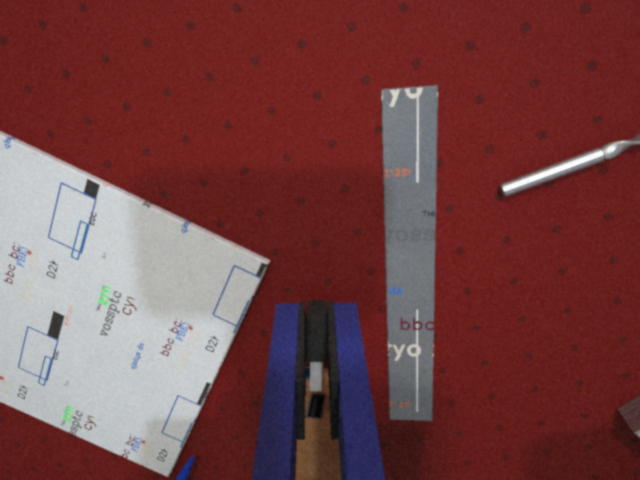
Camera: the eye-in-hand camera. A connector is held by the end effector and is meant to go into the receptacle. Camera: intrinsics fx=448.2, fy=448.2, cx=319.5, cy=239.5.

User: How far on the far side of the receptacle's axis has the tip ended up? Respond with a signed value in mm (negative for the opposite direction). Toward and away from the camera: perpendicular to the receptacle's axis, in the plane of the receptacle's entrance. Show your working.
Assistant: Tip at (315, 382), receptacle at (316, 405)
Gap along the axis ≈ 10.6 mm
Pushed straight in, it lands at (315, 405)
Its miss has a component of 0.0 px further from the camera
Scale that way ≈ 1.89 px/mm
Offset = 0.0 / 1.89 = 0.0 mm
So: 0.0
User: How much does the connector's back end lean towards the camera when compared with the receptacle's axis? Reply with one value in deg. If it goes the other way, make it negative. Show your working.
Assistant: If it were straight, the connector would be seen about 51° from end-on
It's seen about 59° from end-on
Its back end leans 59 - 51 = 8° further from the camera, so its tip points nearer to the camera
So: -8
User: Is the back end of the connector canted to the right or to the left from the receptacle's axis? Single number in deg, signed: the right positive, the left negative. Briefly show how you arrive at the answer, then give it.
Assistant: Tip at (315, 382)
20 mm back along its center line: (316, 331)
If it were straight, that would be at (315, 334)
The difference has a component of 1.1 px to the right
At about 2.86 px/mm, that's 1.1 / 2.86 = 0.4 mm
Its back end leans asin(0.4 / 20) = 1° that way, so its tip points to the left
So: +1
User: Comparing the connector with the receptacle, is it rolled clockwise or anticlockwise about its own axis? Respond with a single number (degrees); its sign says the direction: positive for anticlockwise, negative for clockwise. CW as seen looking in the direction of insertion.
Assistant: +8
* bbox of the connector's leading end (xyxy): [309, 373, 322, 391]
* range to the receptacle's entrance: 17.8 cm
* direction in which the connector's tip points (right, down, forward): [-0.02, 0.97, 0.24]
